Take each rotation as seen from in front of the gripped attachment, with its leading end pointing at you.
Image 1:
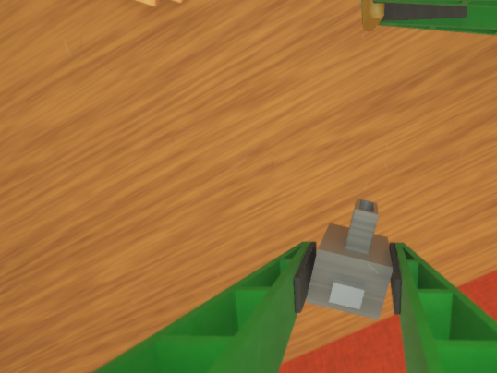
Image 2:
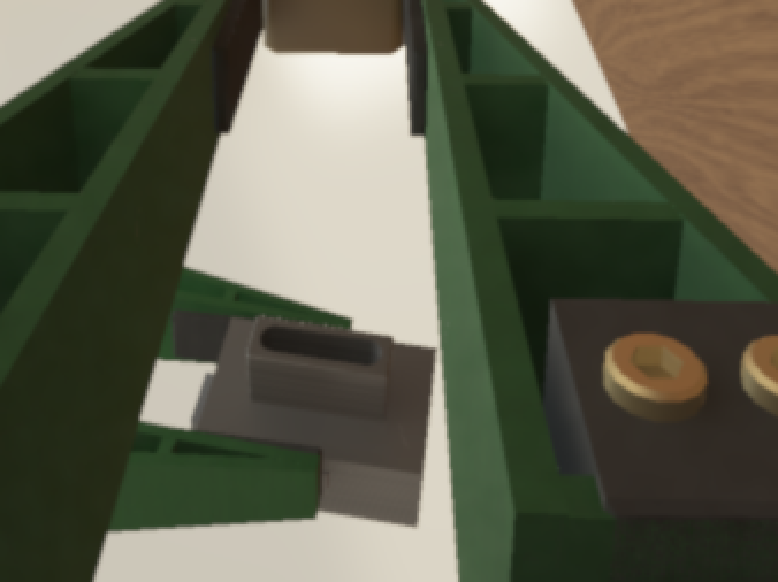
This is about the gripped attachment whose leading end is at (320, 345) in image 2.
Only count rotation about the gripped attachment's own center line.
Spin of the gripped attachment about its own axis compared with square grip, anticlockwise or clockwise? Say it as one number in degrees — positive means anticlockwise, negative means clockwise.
0

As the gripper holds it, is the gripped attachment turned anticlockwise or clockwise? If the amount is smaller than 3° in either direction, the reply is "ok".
ok
